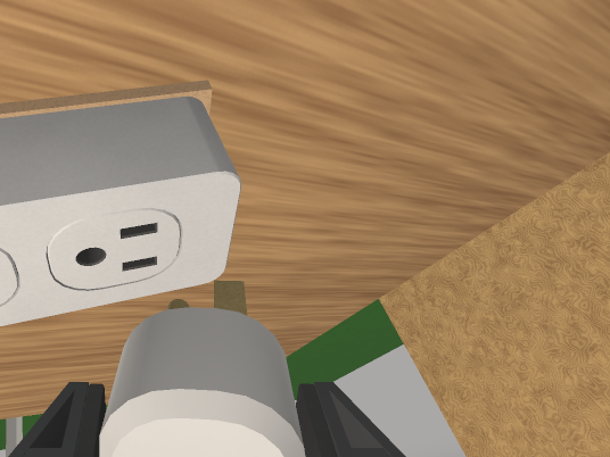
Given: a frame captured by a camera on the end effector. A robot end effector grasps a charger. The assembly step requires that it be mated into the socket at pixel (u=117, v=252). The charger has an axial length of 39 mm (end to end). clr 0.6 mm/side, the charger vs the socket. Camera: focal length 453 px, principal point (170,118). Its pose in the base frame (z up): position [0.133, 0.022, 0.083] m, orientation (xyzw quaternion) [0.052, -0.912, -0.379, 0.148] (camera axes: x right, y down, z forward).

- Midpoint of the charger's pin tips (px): (205,307)
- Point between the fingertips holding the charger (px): (200,416)
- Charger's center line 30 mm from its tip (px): (201,430)
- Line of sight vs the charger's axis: 36 degrees
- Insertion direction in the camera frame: [-0.24, -0.62, 0.75]
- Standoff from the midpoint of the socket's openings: 0.0138 m
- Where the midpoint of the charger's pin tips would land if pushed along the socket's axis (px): (188,254)
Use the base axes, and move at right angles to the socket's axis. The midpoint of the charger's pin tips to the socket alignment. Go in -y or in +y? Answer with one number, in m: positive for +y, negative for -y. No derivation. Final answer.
-0.0038
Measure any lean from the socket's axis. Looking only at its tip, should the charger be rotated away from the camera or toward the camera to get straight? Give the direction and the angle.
Toward the camera, 29°
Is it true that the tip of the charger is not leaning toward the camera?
Yes
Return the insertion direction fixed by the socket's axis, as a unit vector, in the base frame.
[-0.02, 0.12, -0.99]
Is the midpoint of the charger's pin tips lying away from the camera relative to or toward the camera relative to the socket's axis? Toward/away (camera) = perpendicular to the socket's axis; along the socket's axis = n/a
Away
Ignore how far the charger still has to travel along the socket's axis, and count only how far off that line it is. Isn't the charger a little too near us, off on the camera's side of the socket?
No
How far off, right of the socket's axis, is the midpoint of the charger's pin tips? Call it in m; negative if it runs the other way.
0.0161
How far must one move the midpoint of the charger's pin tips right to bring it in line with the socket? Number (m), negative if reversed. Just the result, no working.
-0.0161
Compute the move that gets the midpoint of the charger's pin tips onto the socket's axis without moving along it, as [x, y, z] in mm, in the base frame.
[18.0, -3.8, -0.8]
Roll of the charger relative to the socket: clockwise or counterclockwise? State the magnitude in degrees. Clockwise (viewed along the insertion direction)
Counterclockwise, 2 degrees
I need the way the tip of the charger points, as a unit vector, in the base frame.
[-0.40, 0.47, -0.79]
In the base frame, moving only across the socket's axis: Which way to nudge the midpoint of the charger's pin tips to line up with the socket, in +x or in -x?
+x
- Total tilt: 32 degrees
